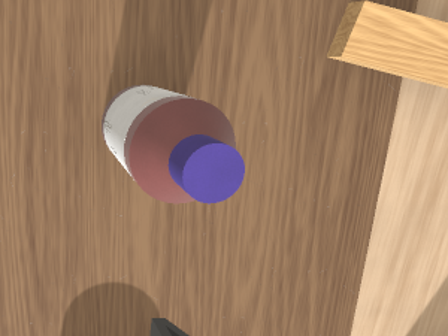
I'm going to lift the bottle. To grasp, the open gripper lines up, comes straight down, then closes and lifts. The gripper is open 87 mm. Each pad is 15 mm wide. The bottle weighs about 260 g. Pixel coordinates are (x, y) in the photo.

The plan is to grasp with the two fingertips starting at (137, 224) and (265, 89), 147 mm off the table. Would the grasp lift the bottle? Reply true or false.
true
